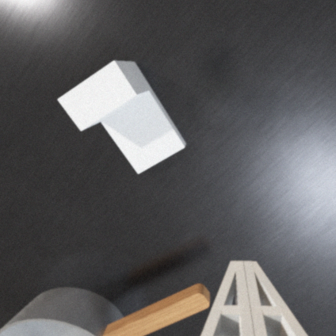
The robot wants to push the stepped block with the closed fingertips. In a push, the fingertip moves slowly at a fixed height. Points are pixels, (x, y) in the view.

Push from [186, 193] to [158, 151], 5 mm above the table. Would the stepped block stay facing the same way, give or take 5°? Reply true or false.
true
